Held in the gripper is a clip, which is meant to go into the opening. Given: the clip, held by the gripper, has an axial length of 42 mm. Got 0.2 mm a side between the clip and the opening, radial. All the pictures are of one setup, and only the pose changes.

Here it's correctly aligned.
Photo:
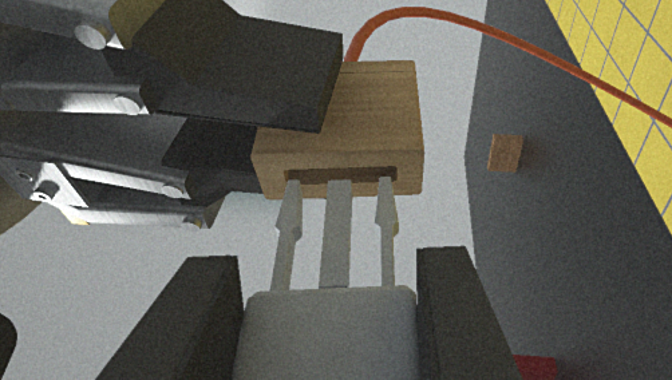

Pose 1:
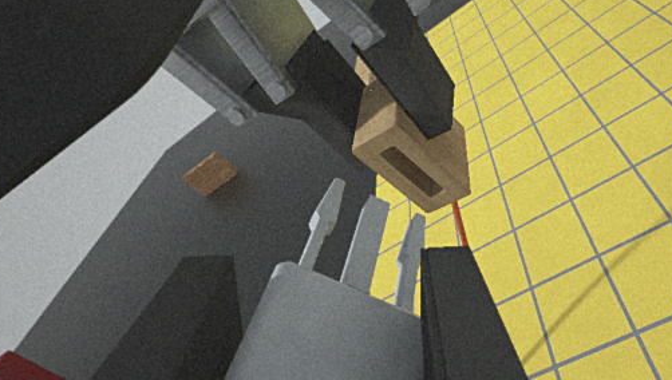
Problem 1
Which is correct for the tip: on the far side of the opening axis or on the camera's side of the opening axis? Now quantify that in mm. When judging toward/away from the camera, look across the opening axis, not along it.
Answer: 16.3 mm to the camera's side
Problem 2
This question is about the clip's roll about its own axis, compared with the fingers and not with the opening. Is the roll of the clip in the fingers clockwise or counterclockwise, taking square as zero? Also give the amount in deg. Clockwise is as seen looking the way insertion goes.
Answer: 23° clockwise
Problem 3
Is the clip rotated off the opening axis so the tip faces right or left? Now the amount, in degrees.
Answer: 7° right
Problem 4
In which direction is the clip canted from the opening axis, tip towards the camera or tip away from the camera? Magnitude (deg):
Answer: 7° away

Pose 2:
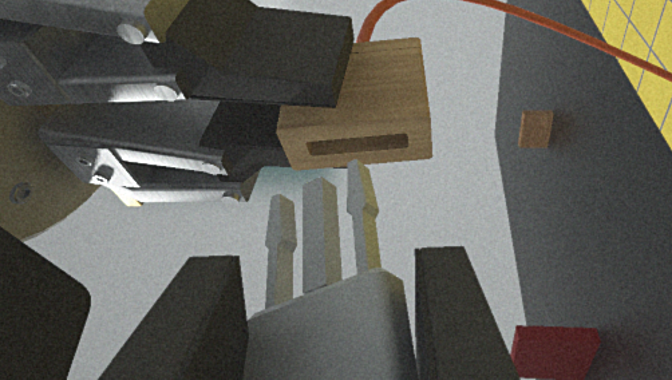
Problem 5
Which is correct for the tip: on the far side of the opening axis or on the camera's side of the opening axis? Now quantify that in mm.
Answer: 3.5 mm to the camera's side
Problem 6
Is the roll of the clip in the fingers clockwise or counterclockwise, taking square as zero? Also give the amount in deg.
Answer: 28° counterclockwise
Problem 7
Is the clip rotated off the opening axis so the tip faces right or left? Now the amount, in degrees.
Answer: 6° left
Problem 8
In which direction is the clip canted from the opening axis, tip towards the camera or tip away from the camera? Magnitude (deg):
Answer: 0°

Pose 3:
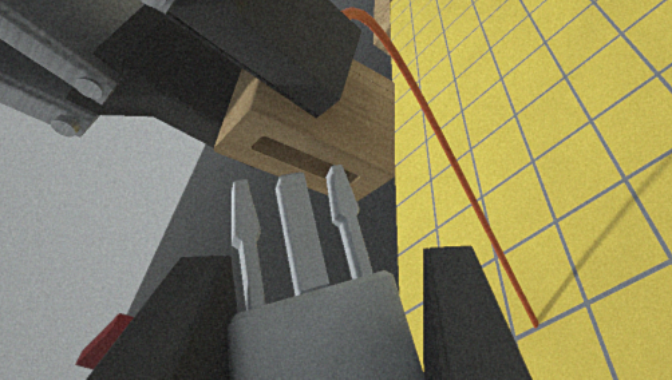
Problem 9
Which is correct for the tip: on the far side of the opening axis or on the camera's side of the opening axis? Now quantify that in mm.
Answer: 1.6 mm to the camera's side
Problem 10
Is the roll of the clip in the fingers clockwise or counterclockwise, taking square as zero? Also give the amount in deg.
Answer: 21° clockwise
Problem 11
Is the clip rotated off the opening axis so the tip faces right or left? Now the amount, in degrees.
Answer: 21° left
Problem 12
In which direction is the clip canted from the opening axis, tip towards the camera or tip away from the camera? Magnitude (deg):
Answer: 5° towards

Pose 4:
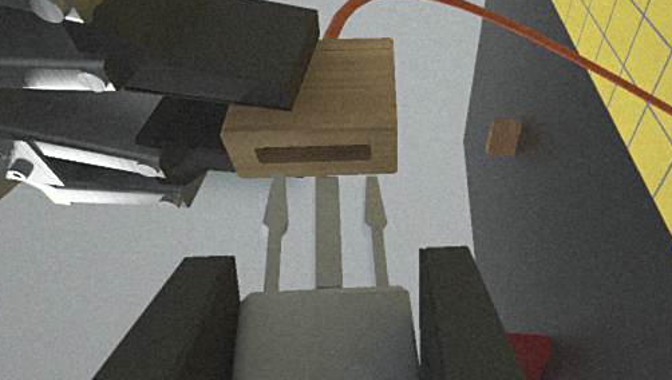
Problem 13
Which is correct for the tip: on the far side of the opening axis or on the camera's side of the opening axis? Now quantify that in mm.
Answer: 2.0 mm to the far side
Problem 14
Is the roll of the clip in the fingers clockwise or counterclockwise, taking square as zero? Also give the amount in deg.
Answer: 15° clockwise
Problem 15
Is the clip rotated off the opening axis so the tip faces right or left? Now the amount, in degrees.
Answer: 5° left
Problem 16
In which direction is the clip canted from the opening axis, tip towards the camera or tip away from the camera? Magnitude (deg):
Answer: 1° towards
